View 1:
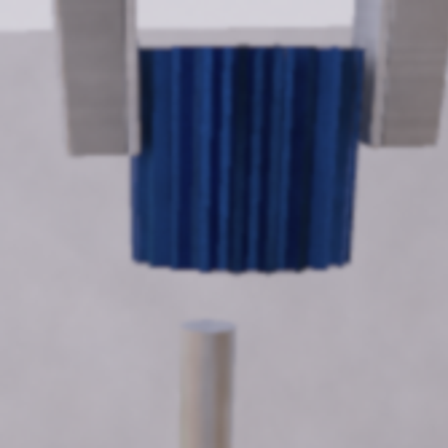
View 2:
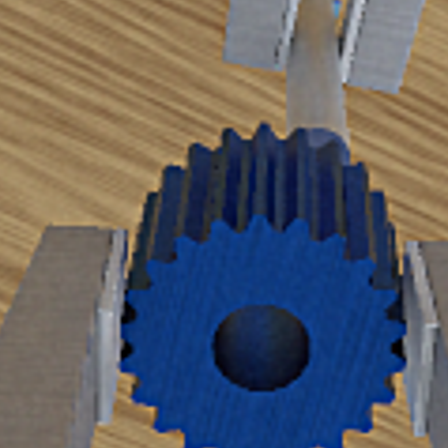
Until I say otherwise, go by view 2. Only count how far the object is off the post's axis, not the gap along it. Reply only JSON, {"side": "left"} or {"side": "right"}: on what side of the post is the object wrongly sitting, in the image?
{"side": "left"}

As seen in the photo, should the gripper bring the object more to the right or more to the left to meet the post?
It should bring it more to the right.

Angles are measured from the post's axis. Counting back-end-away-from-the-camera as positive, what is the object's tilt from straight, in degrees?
2.7 degrees

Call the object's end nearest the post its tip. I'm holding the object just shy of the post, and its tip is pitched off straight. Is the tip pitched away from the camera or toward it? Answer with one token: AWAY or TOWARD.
TOWARD

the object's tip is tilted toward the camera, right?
yes

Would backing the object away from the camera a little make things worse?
Yes

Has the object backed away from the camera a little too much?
Yes
